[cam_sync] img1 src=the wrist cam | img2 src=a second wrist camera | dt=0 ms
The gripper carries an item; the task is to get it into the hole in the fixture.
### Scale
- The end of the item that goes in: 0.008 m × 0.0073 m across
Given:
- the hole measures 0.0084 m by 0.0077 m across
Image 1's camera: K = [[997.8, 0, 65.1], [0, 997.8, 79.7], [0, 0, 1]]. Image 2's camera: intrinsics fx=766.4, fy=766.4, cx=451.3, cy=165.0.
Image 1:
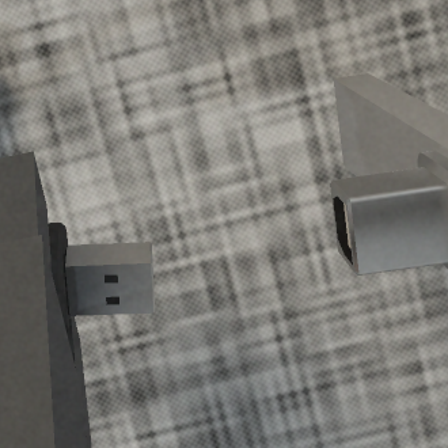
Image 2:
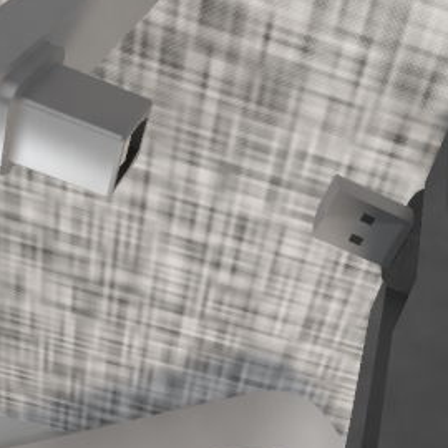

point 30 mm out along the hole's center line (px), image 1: (123, 258)

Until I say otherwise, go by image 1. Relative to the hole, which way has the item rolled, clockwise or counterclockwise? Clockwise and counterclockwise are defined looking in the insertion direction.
clockwise

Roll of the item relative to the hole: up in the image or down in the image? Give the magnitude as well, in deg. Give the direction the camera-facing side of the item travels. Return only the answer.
14° down
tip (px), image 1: (153, 273)
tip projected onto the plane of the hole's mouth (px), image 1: (342, 246)
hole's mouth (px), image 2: (131, 149)

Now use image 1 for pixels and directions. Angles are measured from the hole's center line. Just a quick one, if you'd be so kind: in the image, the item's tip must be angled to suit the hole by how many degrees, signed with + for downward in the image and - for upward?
-6°

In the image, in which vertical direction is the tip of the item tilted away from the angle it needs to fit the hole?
Down
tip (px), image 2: (325, 200)
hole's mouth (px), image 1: (342, 227)
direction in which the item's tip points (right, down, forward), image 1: [1.00, -0.05, -0.08]

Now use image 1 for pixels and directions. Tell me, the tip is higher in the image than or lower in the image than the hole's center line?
lower
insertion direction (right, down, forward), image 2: [-0.91, -0.38, -0.19]
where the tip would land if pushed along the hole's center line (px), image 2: (139, 127)

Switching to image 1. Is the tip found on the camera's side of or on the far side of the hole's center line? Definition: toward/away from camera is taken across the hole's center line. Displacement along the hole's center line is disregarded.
far side

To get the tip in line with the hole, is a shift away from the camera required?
no
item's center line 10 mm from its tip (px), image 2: (389, 229)
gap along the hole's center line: 26 mm
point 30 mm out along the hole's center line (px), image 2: (341, 230)

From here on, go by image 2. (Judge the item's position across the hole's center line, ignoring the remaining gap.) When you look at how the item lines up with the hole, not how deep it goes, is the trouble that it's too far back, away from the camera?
No

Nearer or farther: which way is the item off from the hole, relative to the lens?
Nearer

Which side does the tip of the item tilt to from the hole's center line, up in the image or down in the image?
up
